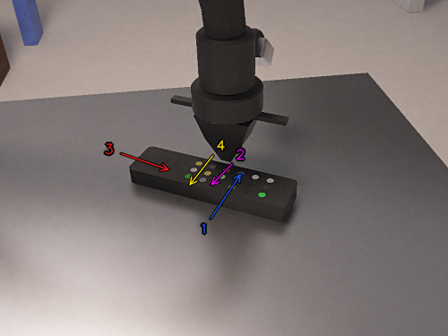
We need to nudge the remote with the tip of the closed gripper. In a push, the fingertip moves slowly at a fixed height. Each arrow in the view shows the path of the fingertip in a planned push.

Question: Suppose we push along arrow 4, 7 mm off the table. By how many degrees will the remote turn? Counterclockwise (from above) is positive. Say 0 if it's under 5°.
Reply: 26

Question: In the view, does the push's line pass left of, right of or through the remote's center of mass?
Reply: Left of it

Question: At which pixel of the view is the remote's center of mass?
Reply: [211, 181]

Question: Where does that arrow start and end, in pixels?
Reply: From [213, 155] to [190, 184]
